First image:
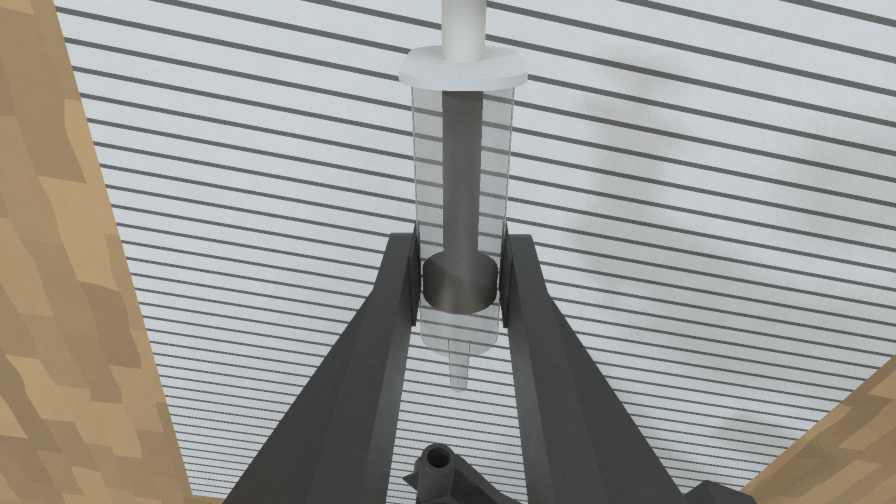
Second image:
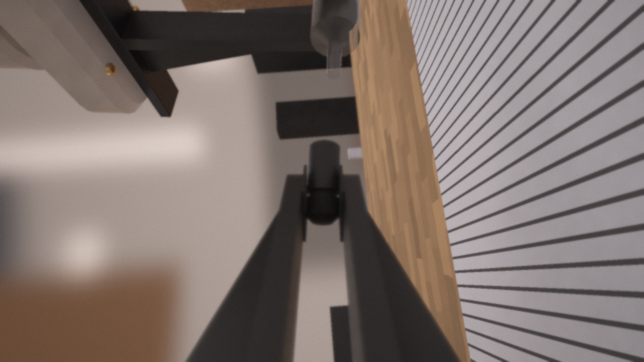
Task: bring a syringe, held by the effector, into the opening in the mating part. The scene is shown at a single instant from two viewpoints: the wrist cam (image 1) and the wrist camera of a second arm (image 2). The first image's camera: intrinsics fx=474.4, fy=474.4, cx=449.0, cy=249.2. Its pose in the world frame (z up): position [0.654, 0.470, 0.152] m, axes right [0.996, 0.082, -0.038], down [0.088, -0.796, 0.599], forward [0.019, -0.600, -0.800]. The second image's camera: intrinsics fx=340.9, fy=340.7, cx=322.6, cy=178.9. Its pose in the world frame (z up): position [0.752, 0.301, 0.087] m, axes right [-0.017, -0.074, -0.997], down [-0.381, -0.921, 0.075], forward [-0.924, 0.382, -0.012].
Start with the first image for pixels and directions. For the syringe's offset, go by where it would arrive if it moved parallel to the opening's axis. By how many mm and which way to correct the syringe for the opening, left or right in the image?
2 mm left
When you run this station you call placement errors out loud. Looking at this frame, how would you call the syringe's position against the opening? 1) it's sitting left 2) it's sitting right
2
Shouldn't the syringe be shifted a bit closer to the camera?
Yes
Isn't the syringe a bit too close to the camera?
No
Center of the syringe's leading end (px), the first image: (458, 385)
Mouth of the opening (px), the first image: (438, 457)
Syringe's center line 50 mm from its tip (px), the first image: (461, 197)
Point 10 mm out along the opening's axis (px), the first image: (442, 432)
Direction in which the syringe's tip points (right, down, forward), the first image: [0.00, 0.86, 0.50]
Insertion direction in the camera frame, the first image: [-0.10, 0.85, 0.51]
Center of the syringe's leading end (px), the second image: (333, 74)
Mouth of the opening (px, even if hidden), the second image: (324, 146)
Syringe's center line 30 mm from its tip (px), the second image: (336, 14)
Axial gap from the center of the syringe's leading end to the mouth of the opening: 25 mm
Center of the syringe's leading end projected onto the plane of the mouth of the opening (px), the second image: (332, 142)
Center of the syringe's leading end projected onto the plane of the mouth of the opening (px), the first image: (448, 451)
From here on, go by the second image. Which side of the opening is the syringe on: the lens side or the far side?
the lens side
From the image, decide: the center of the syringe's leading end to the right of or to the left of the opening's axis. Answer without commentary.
Right
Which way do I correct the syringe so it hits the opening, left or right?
left
